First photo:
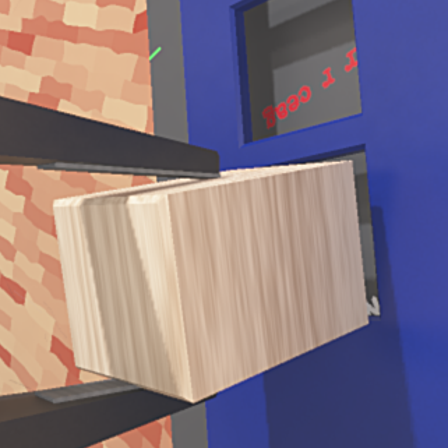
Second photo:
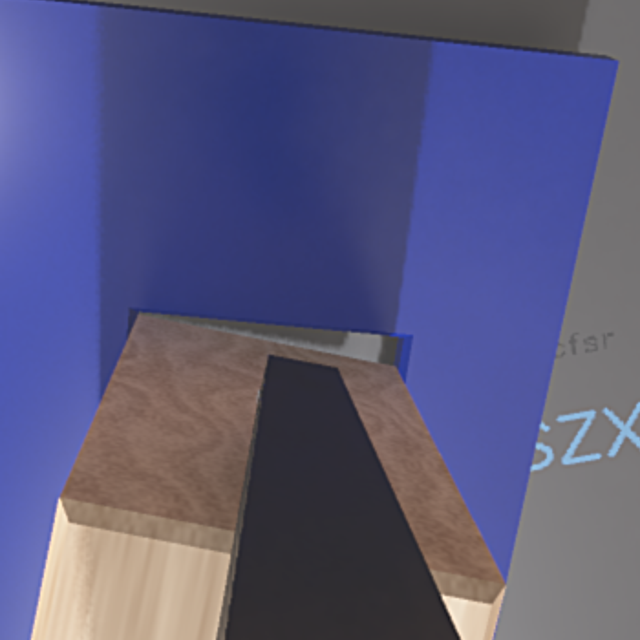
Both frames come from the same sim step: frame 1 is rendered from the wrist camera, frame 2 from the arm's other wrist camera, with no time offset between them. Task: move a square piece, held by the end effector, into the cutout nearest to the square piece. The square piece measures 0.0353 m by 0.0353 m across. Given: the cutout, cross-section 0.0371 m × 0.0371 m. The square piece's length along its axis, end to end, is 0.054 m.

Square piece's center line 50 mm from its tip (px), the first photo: (130, 288)
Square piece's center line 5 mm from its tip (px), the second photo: (240, 476)
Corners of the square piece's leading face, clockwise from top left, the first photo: (239, 174), (351, 165), (366, 316), (254, 302)
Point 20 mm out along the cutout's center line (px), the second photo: (256, 540)
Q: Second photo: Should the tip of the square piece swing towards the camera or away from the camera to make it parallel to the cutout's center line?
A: Towards
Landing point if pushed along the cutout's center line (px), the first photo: (311, 240)
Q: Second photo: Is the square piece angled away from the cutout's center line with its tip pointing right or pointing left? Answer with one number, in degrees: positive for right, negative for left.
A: -1
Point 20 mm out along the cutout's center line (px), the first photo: (245, 239)
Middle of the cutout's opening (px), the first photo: (303, 238)
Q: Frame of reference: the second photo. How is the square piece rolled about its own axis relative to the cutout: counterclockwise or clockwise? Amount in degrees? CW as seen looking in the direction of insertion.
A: Clockwise, 6°
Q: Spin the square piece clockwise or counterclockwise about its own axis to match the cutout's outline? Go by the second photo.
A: Counterclockwise
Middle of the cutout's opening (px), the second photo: (256, 445)
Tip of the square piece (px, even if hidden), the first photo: (298, 240)
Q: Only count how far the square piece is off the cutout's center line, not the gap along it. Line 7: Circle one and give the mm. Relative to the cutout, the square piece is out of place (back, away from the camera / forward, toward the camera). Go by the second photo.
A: Forward, toward the camera, 0.7 mm
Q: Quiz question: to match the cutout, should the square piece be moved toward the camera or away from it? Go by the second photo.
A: Away from it
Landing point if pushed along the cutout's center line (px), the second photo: (241, 441)
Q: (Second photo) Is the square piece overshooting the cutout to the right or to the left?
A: left
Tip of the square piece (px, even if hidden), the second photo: (240, 460)
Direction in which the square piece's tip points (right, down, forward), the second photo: [-0.01, -0.11, 0.99]
